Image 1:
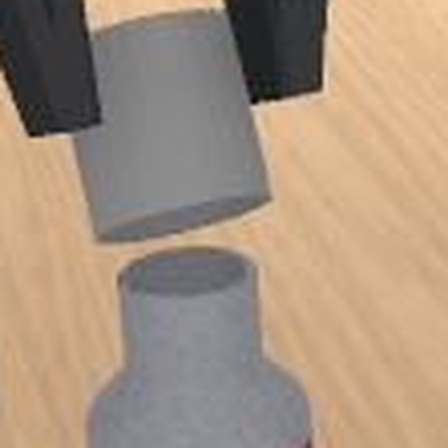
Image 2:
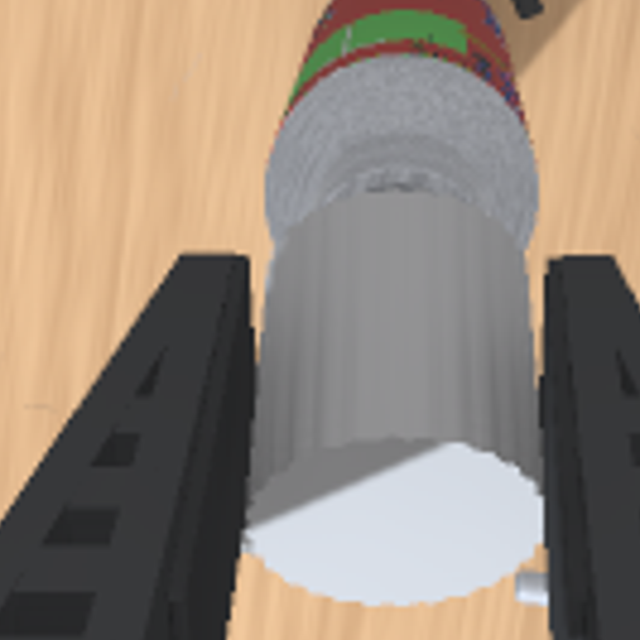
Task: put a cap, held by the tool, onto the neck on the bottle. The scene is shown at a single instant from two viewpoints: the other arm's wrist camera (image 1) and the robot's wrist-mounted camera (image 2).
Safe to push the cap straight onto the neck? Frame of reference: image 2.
No. Swing the cap's back end 2 degrees to the left and 30 degrees nearer to the camera, pivoting on its leading end. Shift the cap 0.7 mm further from the camera. Then slide it straight on.
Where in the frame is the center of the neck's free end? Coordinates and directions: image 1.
[187, 270]
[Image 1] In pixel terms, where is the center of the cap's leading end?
[184, 219]
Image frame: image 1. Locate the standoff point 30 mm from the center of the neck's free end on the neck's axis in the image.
[168, 33]
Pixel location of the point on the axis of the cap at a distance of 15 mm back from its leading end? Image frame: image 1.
[155, 100]
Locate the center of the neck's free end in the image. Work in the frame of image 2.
[399, 259]
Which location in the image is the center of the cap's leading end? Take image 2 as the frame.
[397, 279]
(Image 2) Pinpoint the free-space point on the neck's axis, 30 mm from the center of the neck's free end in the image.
[392, 405]
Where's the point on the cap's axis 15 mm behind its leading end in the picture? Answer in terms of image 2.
[397, 431]
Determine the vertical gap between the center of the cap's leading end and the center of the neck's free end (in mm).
6.8
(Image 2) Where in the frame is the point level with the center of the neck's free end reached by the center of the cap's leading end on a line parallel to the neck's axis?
[398, 252]
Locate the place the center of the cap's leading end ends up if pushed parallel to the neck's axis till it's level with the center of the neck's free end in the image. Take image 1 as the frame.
[188, 272]
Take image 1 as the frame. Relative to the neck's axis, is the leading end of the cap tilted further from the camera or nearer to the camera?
Nearer
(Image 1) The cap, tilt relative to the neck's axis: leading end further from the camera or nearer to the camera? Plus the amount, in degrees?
28 degrees nearer
